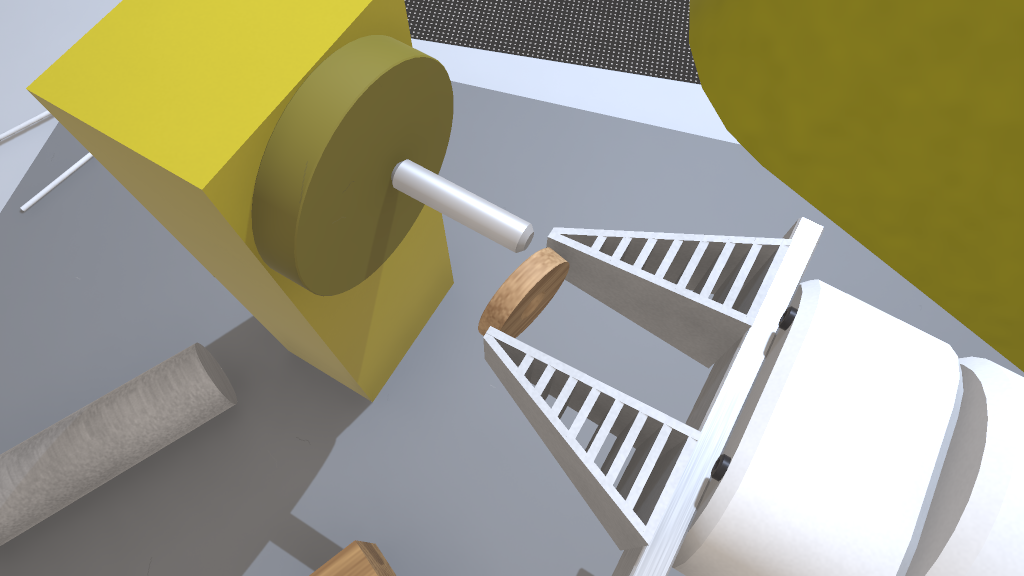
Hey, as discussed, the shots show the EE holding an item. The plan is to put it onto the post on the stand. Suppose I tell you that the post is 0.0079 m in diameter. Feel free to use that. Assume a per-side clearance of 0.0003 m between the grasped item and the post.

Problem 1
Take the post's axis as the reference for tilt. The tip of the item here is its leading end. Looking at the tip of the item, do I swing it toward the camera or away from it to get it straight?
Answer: Toward
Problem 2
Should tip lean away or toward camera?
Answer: toward
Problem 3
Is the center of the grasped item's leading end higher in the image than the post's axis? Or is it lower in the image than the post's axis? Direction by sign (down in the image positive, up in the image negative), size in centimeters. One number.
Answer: 1.17
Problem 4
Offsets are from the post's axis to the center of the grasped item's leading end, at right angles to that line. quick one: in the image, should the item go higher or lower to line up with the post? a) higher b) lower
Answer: a
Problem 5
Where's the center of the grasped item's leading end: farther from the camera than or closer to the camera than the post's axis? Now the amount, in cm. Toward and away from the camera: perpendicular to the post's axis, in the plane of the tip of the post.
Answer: 0.60 cm closer
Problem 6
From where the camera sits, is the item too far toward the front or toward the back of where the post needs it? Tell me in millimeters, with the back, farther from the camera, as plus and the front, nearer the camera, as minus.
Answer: -6.0 mm
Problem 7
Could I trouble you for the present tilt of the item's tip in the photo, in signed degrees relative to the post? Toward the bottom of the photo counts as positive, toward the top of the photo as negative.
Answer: -11°
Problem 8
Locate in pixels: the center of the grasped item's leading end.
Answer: x=515, y=290
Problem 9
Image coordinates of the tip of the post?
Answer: x=528, y=241
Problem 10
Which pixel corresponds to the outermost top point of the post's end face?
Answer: x=533, y=232
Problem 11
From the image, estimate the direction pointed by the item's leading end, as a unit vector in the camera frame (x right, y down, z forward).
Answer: [-0.74, -0.63, 0.25]
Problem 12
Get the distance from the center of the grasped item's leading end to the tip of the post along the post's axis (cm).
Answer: 0.39
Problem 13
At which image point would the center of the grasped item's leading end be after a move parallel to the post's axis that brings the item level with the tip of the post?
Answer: x=500, y=282
